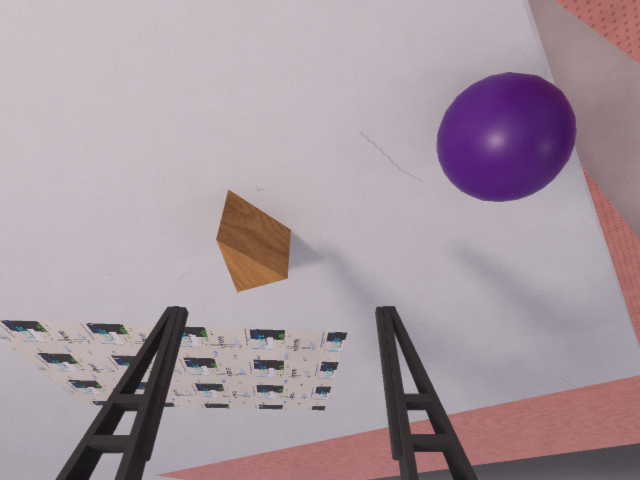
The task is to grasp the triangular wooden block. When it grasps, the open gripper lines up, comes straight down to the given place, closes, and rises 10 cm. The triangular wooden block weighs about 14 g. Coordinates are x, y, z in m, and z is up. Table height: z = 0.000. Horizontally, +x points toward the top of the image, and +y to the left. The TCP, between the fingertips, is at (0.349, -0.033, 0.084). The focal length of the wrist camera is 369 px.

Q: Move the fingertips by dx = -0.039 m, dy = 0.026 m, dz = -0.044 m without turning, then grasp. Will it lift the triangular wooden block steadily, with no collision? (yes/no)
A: no

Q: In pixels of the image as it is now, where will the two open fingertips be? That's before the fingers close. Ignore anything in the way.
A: (176, 273) and (304, 273)

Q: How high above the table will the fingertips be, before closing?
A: 0.040 m
